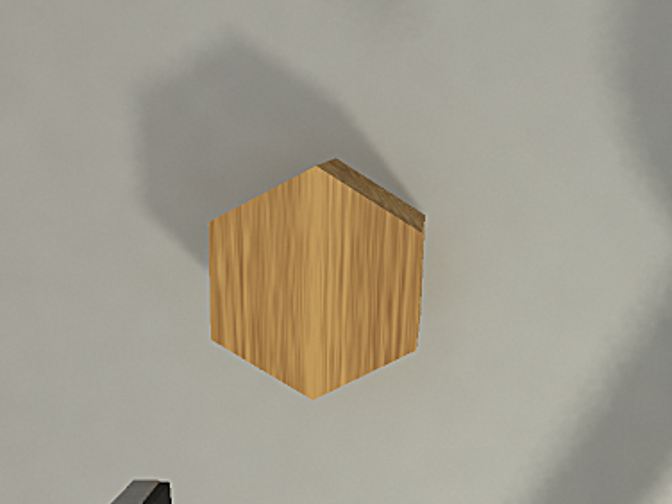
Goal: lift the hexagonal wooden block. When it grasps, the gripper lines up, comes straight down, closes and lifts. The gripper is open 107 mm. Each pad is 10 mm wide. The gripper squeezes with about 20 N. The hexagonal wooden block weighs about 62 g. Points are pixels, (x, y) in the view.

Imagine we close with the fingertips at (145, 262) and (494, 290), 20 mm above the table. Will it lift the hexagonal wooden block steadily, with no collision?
Yes.
